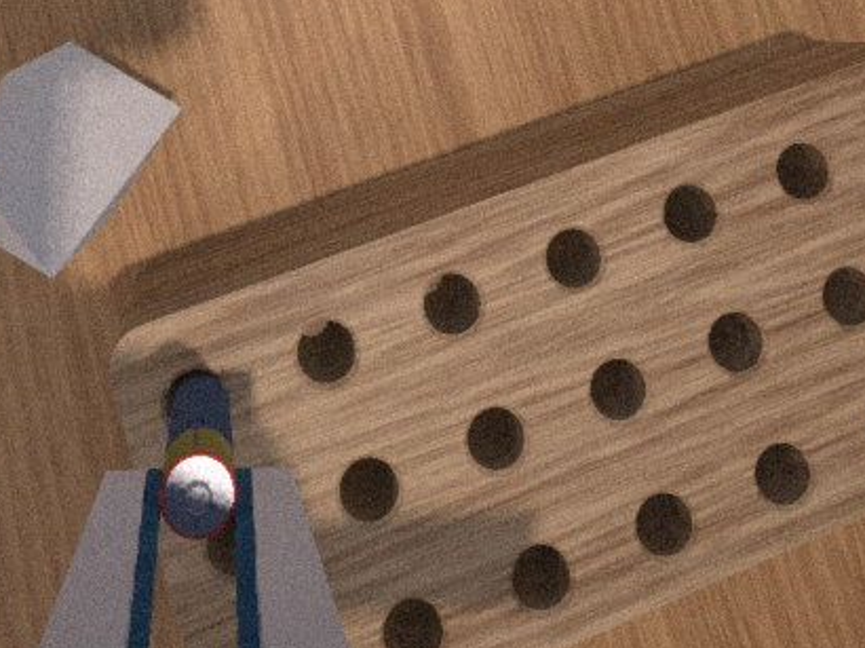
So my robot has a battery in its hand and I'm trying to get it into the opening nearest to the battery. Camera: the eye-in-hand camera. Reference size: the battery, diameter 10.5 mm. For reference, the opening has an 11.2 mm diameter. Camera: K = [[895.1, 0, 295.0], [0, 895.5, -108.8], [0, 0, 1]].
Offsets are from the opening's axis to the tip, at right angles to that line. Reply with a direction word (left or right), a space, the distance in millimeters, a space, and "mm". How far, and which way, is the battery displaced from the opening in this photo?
right 1.0 mm

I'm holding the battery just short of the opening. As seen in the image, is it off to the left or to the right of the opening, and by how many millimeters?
To the right, 1.0 mm

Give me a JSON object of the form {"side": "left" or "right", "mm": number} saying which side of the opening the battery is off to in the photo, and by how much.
{"side": "right", "mm": 1.0}

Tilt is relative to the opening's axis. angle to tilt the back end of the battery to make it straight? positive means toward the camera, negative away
-9°

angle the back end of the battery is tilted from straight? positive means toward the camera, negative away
+9°

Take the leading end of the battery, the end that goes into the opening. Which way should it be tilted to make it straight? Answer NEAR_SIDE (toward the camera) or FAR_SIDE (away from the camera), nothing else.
NEAR_SIDE
